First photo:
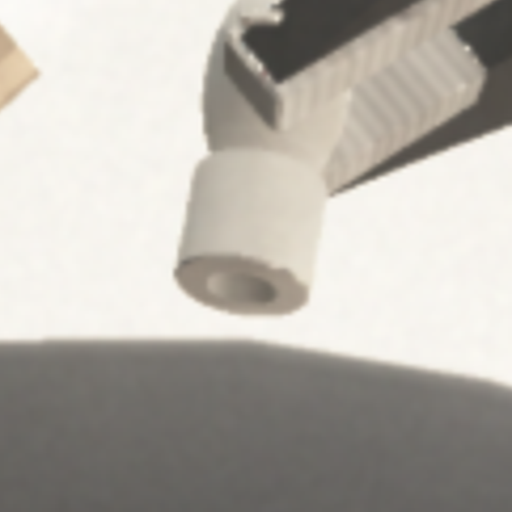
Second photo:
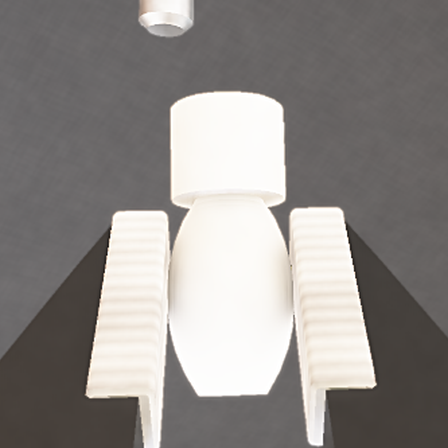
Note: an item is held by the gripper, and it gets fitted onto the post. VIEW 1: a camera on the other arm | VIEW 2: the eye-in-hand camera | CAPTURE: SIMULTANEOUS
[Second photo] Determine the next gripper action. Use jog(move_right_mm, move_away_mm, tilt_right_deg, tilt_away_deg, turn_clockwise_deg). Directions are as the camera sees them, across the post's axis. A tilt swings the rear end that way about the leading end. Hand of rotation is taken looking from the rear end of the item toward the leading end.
jog(-7.9, -3.0, -3, 1, 0)
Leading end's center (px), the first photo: (241, 289)
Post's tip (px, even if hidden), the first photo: (259, 401)
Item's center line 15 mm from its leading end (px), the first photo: (264, 158)
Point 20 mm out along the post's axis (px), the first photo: (283, 233)
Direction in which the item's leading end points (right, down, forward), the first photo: [-0.16, 0.96, -0.25]
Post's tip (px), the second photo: (165, 30)
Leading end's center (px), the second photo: (226, 108)
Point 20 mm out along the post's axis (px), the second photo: (159, 190)
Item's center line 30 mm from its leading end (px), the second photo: (232, 347)
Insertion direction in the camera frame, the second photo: [0.01, -0.99, 0.13]
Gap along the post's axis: 9 mm
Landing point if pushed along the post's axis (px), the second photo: (228, 42)
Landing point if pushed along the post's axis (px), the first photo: (230, 366)
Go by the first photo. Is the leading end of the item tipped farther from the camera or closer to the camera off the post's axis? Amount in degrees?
Farther, 3 deg
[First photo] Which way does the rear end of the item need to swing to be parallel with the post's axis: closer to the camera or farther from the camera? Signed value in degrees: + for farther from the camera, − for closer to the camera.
3
